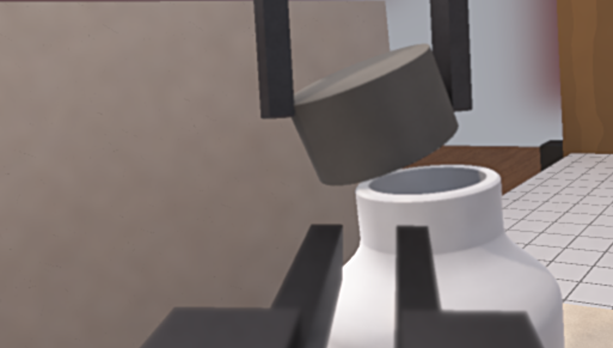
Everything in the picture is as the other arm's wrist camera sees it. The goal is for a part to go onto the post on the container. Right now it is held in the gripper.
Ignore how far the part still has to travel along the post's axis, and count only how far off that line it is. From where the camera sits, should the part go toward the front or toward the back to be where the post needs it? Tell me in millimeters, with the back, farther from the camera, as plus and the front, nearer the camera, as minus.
-16 mm

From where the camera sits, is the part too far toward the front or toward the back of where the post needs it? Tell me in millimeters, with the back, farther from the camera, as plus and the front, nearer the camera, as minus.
+16 mm

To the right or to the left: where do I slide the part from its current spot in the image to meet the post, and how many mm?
To the right, 11 mm

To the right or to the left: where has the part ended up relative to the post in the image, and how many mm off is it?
To the left, 11 mm

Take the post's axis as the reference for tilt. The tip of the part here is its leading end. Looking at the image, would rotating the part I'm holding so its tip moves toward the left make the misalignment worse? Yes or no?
No

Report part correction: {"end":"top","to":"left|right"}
{"end":"top","to":"right"}

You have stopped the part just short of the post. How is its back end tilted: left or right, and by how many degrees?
Left, 16°

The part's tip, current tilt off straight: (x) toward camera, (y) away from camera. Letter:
y

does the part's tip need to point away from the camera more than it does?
no

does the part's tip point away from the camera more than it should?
yes
